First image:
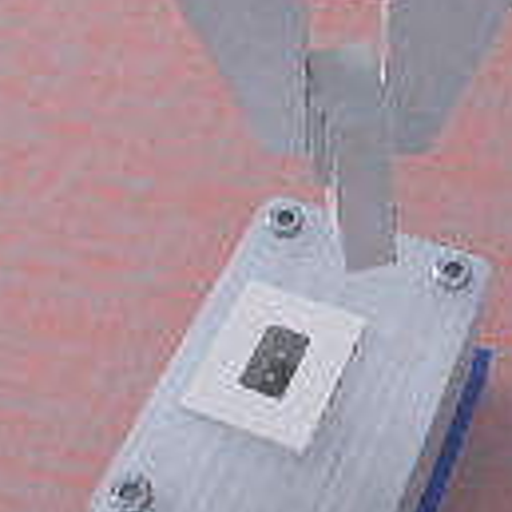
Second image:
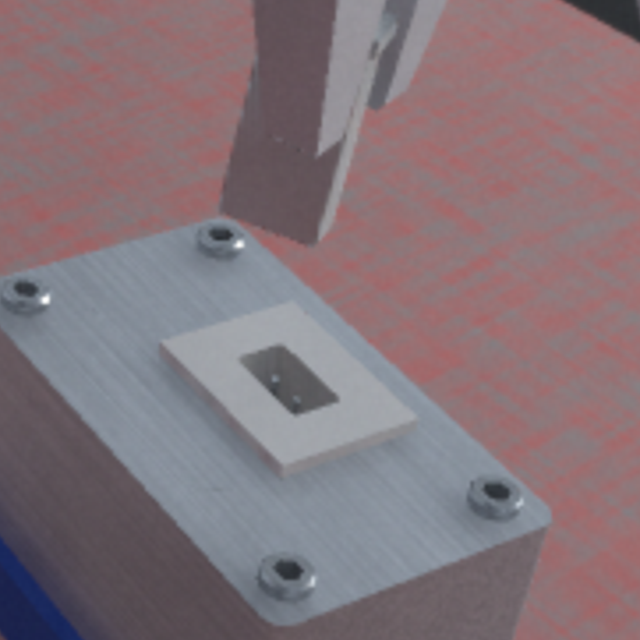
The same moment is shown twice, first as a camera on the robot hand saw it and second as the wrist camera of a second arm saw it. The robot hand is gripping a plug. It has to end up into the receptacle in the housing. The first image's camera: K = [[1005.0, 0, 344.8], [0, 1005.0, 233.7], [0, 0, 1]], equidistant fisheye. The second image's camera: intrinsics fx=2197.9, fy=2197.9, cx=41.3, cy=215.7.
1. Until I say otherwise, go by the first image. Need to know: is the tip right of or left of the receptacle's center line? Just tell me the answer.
right
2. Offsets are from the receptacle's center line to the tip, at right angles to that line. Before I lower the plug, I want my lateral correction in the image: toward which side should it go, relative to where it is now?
The left.
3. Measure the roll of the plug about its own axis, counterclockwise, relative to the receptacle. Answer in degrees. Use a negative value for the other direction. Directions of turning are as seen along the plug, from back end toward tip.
33
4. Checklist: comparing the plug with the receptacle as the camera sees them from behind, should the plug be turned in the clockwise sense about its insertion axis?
Yes
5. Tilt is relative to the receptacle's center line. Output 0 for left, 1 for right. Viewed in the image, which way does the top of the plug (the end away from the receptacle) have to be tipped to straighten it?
1
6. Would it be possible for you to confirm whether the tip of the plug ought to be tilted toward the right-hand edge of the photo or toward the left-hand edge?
It ought to be tilted toward the left-hand edge.
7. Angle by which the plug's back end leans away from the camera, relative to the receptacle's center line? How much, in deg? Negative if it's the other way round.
2
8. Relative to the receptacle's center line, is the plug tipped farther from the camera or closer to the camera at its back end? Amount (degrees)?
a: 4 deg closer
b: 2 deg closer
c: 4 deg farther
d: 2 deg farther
d
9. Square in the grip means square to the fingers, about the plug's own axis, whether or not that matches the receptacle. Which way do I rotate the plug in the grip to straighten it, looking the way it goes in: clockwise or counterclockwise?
clockwise
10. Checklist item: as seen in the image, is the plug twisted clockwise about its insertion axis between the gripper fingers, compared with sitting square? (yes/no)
No
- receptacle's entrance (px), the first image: [274, 360]
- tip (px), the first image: [361, 235]
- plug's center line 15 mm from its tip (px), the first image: [354, 151]
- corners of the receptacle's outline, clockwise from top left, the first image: [269, 323], [312, 337], [280, 400], [236, 384]
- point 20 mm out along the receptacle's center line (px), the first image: [266, 281]
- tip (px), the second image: [274, 217]
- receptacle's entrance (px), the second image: [288, 379]
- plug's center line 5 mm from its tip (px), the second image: [285, 178]
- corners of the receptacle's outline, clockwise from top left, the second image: [234, 358], [282, 343], [342, 400], [293, 416]
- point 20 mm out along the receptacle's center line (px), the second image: [317, 242]
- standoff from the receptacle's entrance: 29.6 mm
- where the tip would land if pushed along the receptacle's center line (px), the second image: [232, 429]
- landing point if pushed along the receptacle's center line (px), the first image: [358, 360]
